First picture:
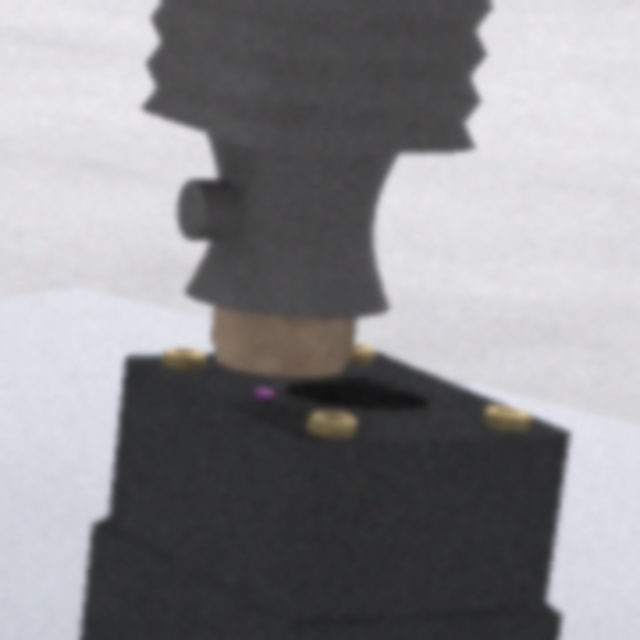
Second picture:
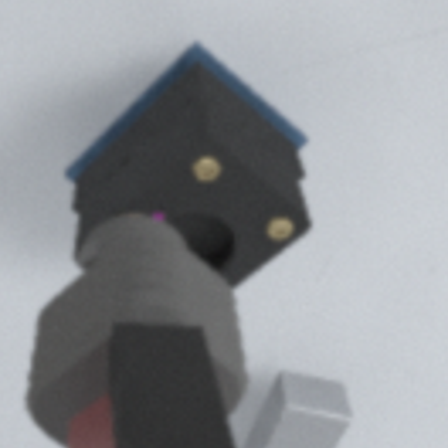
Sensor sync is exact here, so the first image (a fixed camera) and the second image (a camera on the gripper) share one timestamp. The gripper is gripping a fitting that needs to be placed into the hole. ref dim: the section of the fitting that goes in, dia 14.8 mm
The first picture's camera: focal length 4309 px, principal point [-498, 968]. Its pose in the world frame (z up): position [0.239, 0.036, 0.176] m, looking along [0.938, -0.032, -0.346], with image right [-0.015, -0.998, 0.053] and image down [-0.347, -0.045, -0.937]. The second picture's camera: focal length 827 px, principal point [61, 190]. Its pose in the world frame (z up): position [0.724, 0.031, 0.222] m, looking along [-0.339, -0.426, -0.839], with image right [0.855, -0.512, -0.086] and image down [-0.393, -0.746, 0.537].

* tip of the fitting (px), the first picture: [279, 363]
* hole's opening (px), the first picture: [357, 392]
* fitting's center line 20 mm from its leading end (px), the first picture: [301, 169]
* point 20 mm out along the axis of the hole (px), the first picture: [381, 203]
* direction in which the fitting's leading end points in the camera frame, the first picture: [-0.05, 0.94, 0.33]
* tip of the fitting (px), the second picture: [134, 239]
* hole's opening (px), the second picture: [196, 247]
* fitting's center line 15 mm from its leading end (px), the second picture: [134, 286]
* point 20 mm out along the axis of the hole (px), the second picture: [202, 309]
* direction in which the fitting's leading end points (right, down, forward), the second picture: [0.08, -0.53, 0.85]
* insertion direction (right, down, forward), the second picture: [0.09, -0.54, 0.84]
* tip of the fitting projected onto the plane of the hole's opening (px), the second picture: [134, 227]
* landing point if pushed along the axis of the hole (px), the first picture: [274, 407]

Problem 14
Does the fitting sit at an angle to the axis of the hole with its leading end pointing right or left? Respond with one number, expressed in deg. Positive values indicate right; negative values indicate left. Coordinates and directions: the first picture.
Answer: 0.4

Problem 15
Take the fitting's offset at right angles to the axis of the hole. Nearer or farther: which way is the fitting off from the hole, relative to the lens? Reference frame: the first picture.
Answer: Nearer
